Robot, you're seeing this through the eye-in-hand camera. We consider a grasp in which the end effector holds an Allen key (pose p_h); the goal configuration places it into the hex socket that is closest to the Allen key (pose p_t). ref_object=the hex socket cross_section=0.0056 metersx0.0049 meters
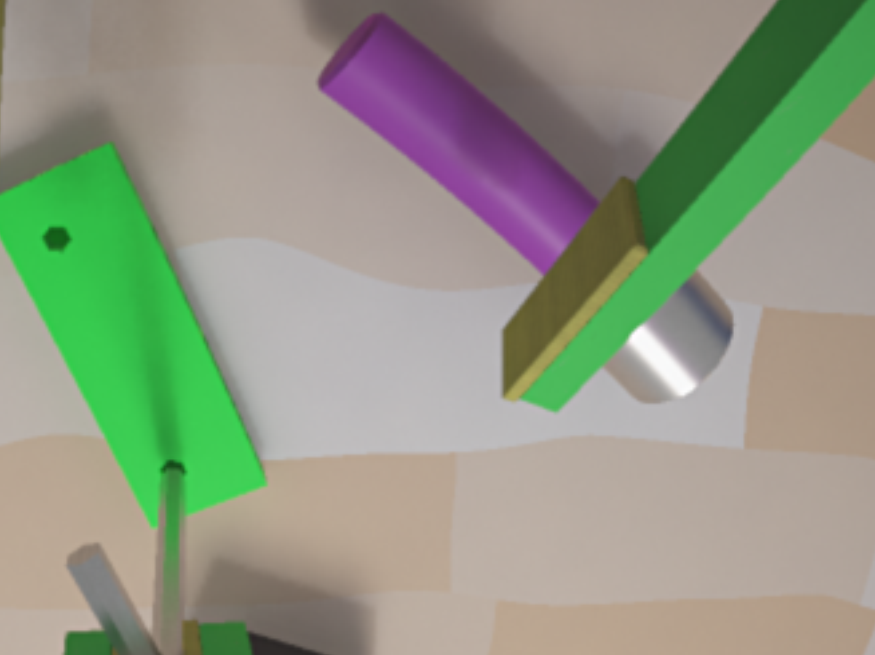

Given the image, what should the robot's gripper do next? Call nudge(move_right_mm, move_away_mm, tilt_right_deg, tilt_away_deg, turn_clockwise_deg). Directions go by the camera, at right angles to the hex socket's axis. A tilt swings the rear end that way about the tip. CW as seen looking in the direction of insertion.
nudge(0.1, 0.1, 0, 0, 0)
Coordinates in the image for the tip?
(172, 478)
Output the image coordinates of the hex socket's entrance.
(173, 471)
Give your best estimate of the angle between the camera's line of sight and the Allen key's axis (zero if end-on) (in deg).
25 degrees
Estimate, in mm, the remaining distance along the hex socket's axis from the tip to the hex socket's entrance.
3.6 mm
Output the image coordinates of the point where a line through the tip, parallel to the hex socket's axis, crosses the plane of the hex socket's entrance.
(172, 471)
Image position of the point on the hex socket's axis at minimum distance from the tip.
(173, 478)
